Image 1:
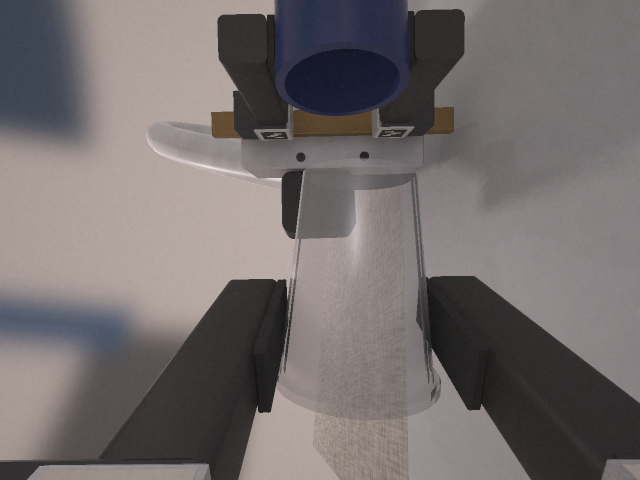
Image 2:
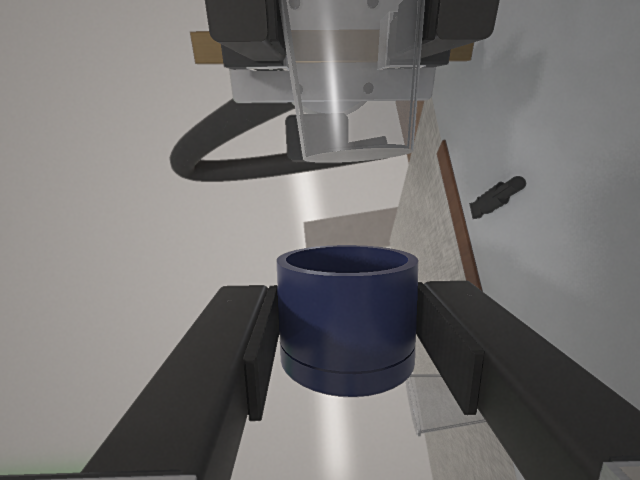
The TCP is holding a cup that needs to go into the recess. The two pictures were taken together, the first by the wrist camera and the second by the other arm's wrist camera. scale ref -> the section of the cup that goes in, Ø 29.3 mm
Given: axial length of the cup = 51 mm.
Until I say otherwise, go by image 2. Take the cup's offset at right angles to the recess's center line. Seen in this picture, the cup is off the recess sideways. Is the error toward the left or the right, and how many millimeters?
Toward the right, 3 mm

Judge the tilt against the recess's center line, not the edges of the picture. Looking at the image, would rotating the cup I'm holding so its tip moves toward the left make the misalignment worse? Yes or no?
No

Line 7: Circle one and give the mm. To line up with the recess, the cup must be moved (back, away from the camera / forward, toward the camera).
Forward, toward the camera, 6 mm

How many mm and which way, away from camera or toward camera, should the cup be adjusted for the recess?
6 mm toward the camera.

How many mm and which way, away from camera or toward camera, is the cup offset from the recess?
6 mm away from the camera.
